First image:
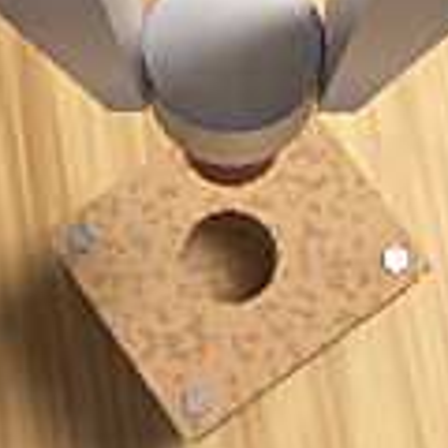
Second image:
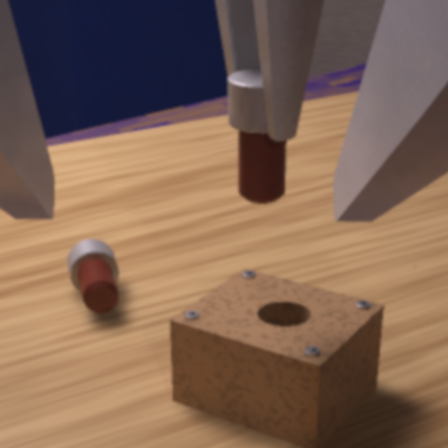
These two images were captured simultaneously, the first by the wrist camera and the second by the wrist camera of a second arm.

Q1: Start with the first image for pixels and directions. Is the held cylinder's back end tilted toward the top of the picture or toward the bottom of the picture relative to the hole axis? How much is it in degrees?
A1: 0°
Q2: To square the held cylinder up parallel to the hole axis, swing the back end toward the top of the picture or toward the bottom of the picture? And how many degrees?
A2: 0°
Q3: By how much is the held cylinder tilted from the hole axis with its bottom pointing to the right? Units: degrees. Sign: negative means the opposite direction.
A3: 0
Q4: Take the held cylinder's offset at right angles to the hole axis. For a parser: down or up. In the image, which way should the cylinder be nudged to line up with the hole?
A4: down
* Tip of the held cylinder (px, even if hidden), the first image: [231, 142]
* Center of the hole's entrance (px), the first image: [229, 256]
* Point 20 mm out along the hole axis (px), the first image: [230, 235]
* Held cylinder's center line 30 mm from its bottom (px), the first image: [232, 69]
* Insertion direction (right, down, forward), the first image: [-0.04, 0.21, 0.98]
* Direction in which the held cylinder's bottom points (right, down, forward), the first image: [-0.04, 0.21, 0.98]
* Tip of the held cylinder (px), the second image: [261, 197]
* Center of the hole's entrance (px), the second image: [284, 313]
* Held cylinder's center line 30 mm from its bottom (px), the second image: [263, 104]
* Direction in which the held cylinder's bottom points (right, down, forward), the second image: [0.01, 0.87, 0.48]
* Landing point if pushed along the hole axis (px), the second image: [259, 318]
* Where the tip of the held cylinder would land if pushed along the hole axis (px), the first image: [229, 209]
